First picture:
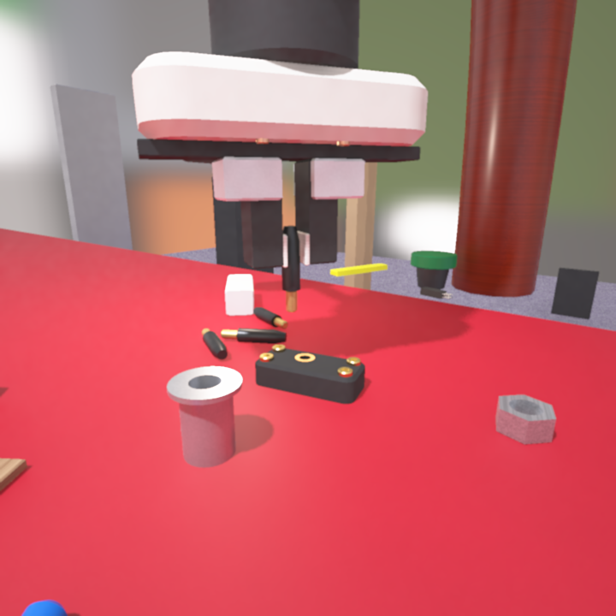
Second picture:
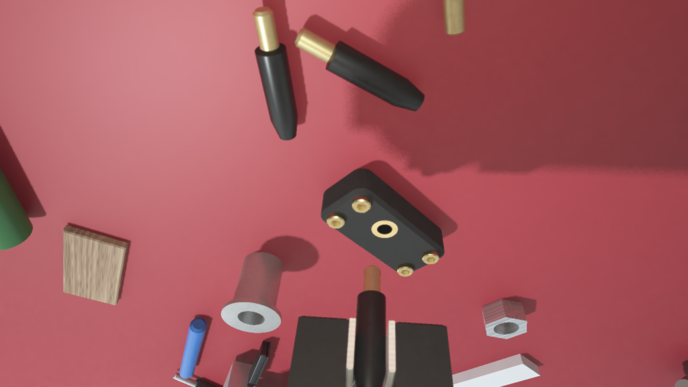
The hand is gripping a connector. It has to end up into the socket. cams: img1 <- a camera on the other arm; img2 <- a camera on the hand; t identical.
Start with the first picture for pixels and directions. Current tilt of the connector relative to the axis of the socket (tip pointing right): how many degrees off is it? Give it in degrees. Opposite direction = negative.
1

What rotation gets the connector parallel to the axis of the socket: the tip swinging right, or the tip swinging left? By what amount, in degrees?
Left, 1°

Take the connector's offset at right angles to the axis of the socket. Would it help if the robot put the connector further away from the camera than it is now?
No

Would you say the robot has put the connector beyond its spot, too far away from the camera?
Yes
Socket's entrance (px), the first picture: x=305, y=357
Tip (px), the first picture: x=291, y=311
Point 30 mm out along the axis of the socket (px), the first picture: x=305, y=298
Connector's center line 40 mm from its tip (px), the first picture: x=289, y=227
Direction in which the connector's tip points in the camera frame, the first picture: [0.01, 0.96, 0.29]
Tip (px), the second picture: x=372, y=269
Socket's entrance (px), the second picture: x=384, y=229
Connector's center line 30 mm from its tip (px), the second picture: x=369, y=357
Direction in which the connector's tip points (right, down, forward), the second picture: [0.06, -0.70, 0.71]
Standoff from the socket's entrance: 23 mm
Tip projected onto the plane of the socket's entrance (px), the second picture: x=372, y=218
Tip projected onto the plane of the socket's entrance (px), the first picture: x=291, y=354

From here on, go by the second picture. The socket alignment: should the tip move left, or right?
Right
